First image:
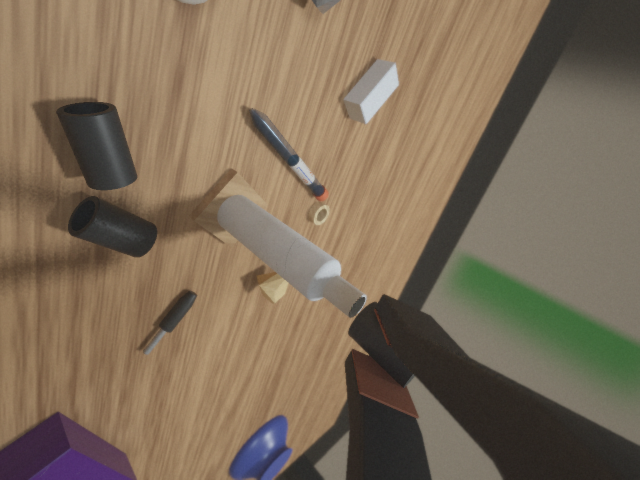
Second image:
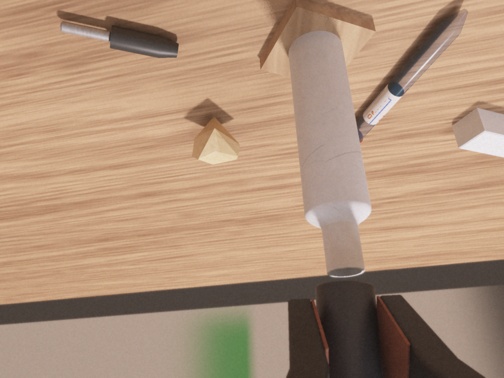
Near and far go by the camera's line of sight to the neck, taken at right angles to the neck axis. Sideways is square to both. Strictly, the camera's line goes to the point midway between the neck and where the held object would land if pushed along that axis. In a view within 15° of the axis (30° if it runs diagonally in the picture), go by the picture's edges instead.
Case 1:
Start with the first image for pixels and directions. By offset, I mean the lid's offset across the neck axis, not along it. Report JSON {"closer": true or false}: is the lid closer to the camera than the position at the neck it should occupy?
{"closer": true}
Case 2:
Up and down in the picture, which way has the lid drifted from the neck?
Down
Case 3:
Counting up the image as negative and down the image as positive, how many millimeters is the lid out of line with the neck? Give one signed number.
+2.7 mm
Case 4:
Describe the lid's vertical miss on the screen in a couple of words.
Too far down
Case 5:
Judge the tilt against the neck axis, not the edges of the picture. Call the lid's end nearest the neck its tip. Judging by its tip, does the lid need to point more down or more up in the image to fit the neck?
down
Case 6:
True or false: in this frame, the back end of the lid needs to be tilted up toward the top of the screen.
True
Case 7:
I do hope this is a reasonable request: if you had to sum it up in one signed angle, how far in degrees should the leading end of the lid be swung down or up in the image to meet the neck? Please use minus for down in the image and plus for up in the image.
-4°
